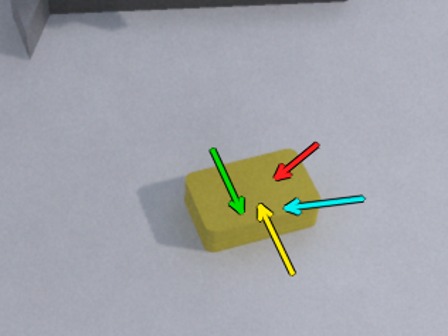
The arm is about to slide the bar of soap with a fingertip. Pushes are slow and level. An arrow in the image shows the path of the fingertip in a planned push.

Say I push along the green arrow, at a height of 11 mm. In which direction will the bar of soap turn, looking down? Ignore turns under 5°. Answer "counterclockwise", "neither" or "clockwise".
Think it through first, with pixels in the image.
The push goes from [212, 150] to [241, 211].
In the image, it goes mostly down.
The center of mass is at [251, 199].
The push's line passes left of the center of mass.
Pushing down, left of the center of mass, turns it counterclockwise.
Answer: counterclockwise
